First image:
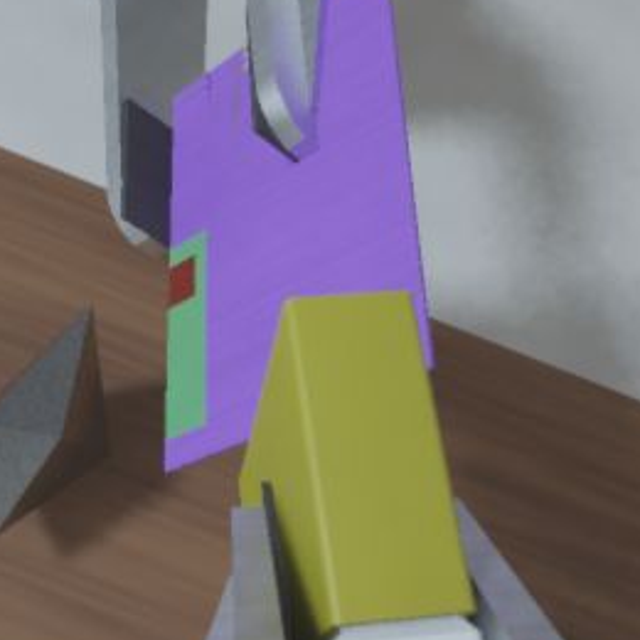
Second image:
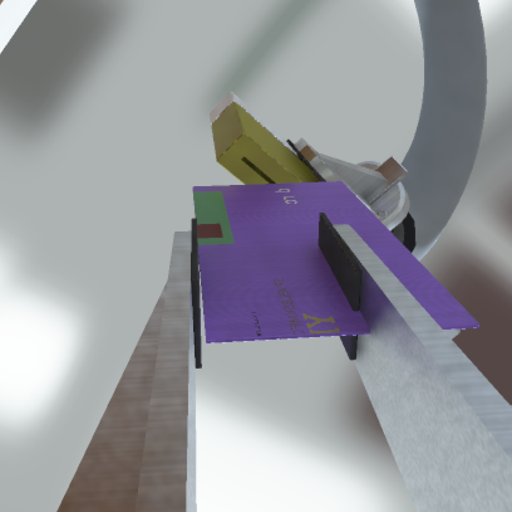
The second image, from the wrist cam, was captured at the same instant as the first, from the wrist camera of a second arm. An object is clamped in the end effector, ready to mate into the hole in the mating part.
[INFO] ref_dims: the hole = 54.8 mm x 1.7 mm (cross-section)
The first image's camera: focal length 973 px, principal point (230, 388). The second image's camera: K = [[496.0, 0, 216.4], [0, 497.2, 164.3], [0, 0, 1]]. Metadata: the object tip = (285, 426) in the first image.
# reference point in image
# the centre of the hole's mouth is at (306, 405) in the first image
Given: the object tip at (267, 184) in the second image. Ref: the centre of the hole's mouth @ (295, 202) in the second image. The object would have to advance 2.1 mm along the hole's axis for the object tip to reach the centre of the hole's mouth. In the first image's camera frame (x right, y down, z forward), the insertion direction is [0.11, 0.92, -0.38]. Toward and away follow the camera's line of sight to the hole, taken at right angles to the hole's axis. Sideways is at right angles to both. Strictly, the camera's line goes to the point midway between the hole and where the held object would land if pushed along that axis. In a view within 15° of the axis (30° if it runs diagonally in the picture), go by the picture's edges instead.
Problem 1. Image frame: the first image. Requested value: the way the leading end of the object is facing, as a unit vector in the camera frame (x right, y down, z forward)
[0.01, 0.89, -0.46]

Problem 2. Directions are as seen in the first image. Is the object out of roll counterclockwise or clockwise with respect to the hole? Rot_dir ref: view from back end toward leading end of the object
Counterclockwise

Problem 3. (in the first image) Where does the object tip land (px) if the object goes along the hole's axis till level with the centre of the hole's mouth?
(287, 439)

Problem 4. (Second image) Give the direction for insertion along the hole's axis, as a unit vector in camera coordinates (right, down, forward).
[-0.06, -0.42, 0.91]

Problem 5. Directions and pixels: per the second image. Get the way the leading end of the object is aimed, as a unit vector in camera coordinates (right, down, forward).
[-0.08, -0.30, 0.95]

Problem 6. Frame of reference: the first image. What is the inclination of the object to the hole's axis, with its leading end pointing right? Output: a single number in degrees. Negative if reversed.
-5.2

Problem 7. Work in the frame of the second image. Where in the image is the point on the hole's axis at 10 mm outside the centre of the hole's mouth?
(301, 216)

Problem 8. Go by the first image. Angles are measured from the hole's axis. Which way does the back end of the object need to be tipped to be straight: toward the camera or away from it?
The back end needs to be tipped toward the camera.

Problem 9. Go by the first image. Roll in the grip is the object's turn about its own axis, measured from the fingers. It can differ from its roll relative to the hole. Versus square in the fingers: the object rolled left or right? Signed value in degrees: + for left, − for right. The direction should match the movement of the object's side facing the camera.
1.0

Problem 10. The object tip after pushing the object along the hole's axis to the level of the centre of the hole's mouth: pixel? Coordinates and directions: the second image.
(267, 182)

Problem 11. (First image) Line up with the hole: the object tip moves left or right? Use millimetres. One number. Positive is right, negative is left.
3.5

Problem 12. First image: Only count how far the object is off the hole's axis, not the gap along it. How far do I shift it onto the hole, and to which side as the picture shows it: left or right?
3.5 mm to the right

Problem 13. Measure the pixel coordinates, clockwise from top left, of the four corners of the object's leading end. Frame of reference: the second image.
(196, 186), (338, 181), (337, 183), (196, 188)

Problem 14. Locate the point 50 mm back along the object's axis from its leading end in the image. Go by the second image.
(301, 248)

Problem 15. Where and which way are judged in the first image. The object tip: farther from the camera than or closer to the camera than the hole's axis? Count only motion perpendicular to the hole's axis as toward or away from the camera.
Farther

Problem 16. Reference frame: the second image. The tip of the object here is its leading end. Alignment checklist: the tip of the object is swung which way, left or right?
left

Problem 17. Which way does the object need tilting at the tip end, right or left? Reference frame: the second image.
Right
